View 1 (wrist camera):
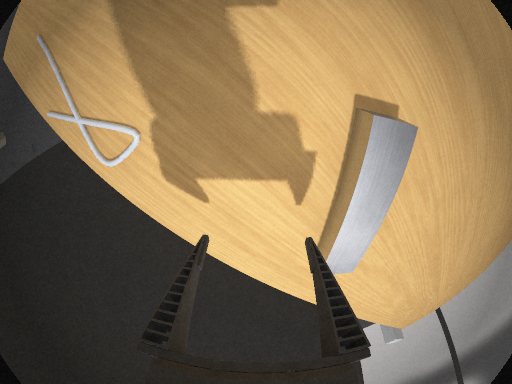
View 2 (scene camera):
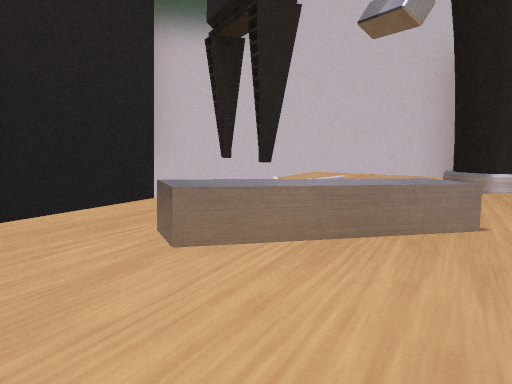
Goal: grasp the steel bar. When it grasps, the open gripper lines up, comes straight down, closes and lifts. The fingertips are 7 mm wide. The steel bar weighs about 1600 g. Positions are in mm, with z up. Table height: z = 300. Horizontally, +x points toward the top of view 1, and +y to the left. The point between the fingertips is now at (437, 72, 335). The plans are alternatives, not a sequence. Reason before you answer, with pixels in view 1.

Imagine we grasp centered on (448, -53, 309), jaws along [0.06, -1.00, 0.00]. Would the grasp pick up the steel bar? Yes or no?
Open fingertips: (348, 210) and (407, 205)
Their height above the table: 9 mm
Way in: a finger hits the steel bar at (355, 220).
Answer: No

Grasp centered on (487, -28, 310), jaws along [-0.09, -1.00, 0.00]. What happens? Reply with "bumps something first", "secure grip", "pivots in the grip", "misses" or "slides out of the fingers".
Open fingertips: (335, 167) and (403, 179)
Their height above the table: 10 mm
Way in: clear.
The fingers overlap it by 17 mm from their tips.
Width at the pads: 44 mm
Once gripped, the pads press on it head-on.
Weight: about 1600 g
Center of mass: (360, 209), 36 mm horizontally from the middle of where it's gripped
That's more twist than the pads can resist.
Answer: pivots in the grip

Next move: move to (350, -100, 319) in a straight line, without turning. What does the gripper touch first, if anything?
Path of the gripper's tip: (257, 239) to (381, 267)
Height above the table: 35 mm to 19 mm
After 127 mm, a finger hits the steel bar at (322, 269).
Answer: The steel bar
